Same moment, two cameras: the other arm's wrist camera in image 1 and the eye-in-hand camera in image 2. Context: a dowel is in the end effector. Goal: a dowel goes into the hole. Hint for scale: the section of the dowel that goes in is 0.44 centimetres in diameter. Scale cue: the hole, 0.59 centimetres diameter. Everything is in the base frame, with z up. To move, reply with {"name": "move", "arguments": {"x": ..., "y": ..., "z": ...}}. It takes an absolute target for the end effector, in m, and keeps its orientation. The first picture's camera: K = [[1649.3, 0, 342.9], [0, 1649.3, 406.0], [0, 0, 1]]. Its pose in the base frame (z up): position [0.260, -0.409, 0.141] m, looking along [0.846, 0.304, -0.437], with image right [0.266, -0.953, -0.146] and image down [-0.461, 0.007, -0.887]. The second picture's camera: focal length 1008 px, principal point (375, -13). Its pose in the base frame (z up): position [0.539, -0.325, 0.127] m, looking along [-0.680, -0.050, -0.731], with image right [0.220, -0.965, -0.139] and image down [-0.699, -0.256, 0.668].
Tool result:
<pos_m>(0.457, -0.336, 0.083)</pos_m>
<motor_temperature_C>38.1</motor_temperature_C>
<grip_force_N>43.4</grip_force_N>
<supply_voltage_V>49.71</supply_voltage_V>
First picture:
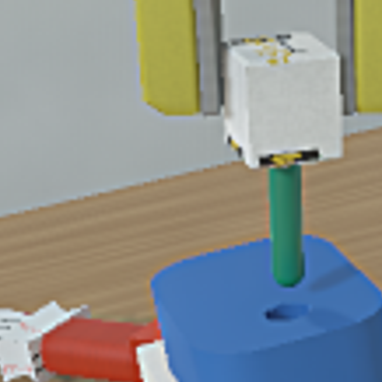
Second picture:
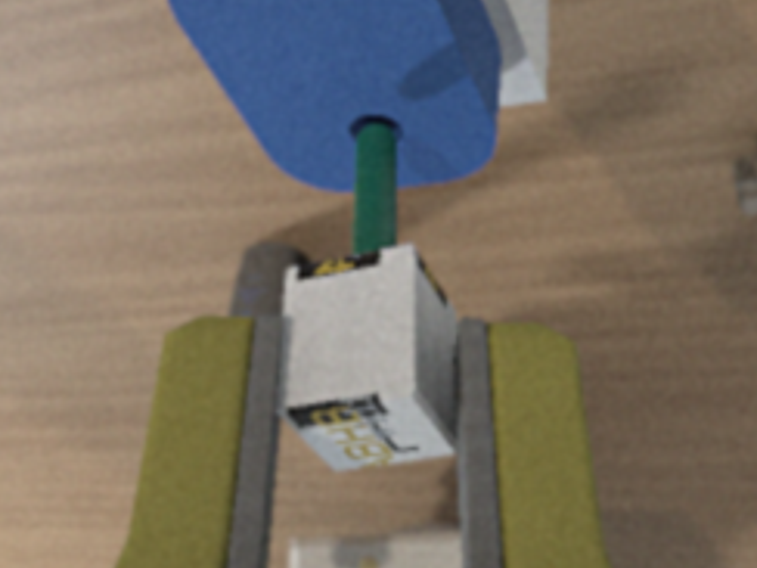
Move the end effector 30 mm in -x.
{"name": "move", "arguments": {"x": 0.427, "y": -0.336, "z": 0.083}}
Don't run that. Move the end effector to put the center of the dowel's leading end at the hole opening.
{"name": "move", "arguments": {"x": 0.454, "y": -0.336, "z": 0.081}}
